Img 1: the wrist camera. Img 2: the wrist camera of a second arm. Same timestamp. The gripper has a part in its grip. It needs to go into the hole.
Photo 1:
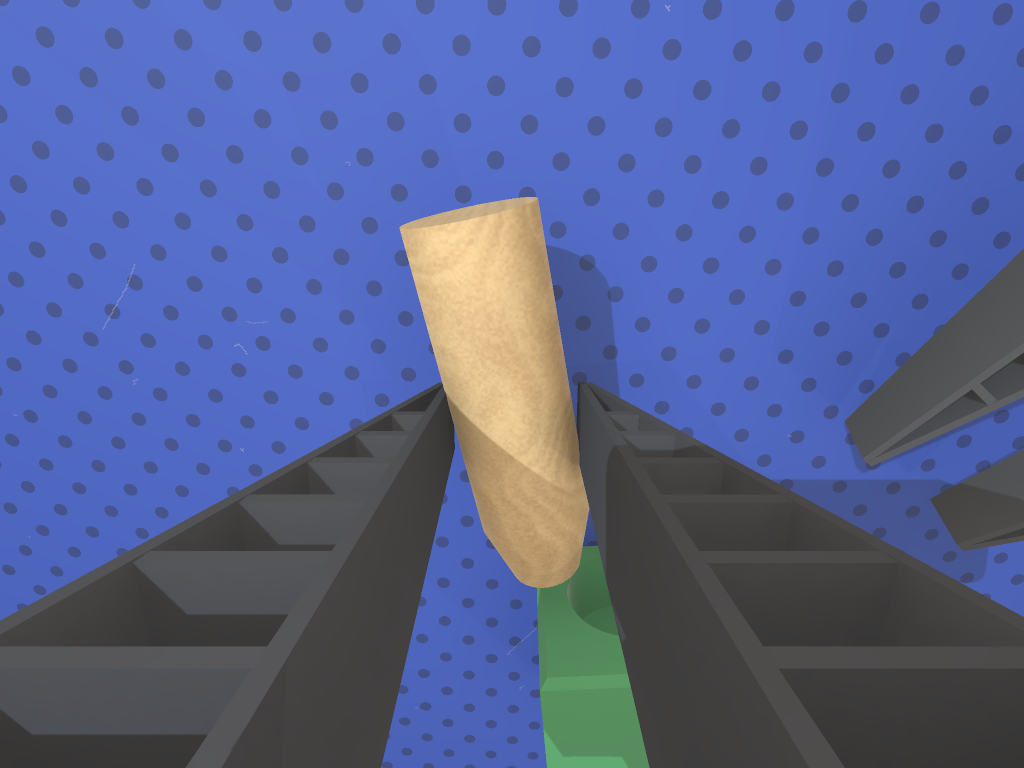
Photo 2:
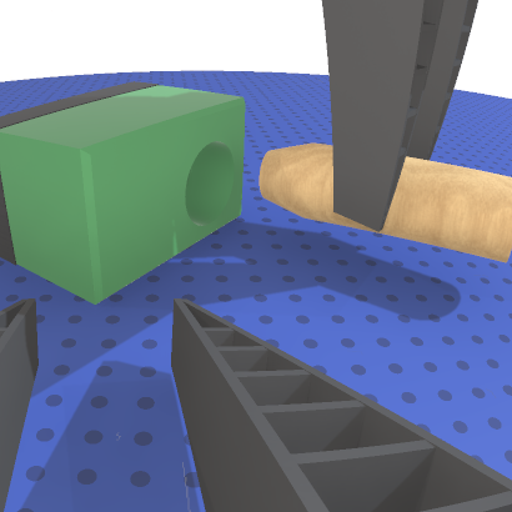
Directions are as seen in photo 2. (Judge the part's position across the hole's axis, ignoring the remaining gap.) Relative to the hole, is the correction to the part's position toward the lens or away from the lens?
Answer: Toward the lens
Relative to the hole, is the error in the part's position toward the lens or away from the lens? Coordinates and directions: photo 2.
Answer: Away from the lens
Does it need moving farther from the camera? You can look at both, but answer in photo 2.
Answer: No.
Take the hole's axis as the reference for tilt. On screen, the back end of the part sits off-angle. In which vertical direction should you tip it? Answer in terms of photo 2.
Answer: Down
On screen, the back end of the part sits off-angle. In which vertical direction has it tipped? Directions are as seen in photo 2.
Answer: Up
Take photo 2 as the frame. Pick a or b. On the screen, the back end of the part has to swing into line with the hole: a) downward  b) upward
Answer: a
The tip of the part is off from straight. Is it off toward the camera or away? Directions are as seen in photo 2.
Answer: toward
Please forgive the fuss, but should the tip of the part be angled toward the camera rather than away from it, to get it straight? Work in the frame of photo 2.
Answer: No
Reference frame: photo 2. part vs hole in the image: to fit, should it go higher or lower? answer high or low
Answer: low
